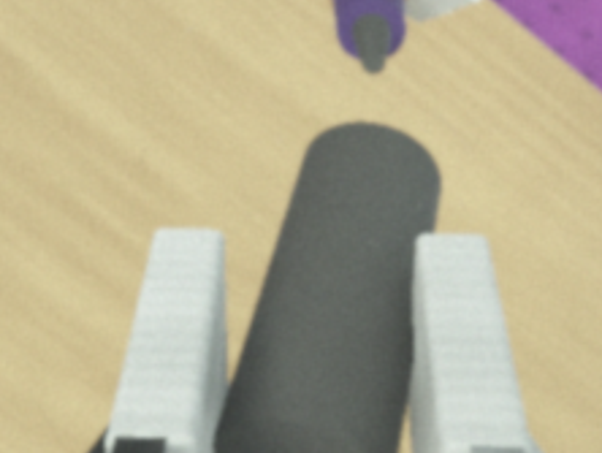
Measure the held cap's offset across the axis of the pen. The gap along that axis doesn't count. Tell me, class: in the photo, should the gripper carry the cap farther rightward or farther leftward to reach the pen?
It should carry it farther rightward.
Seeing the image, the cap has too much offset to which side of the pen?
The left
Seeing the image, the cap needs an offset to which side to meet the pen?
The right
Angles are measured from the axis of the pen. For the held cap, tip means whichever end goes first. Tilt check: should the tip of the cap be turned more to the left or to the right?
left
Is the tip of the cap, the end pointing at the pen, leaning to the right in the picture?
Yes
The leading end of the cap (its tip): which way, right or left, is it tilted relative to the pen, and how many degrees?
Right, 12°
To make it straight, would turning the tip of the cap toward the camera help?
No
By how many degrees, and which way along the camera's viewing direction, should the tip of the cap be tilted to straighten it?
8° away from the camera
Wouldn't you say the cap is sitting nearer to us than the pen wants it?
No
